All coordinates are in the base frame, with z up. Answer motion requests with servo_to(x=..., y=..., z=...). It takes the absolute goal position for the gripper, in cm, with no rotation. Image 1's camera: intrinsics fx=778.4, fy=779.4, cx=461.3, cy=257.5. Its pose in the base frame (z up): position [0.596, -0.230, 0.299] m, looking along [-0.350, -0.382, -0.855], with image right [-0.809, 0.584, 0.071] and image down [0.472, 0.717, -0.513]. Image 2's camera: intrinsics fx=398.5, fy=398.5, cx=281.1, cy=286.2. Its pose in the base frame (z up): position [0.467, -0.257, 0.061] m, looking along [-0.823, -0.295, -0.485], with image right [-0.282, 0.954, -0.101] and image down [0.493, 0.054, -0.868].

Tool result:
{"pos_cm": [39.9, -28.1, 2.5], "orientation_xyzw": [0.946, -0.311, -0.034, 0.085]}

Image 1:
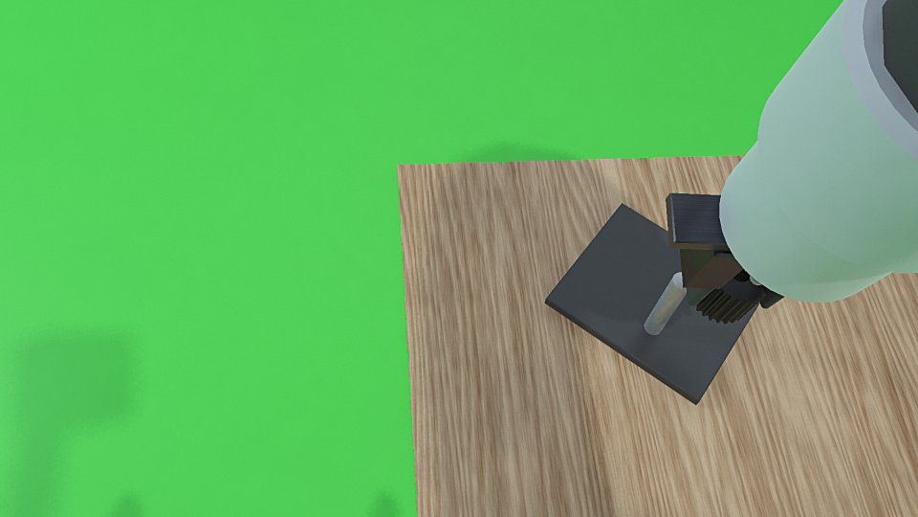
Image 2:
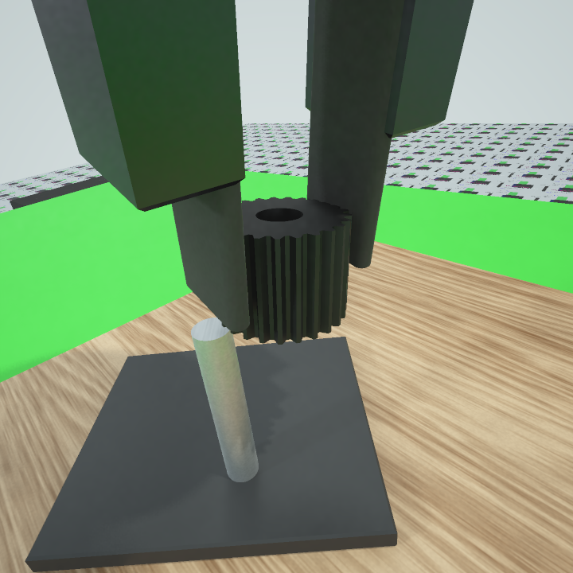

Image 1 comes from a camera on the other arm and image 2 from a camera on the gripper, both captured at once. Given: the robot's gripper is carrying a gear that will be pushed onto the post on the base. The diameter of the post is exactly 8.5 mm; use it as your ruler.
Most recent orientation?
[0.946, -0.311, -0.034, 0.085]

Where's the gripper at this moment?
[39.9, -28.1, 2.5]
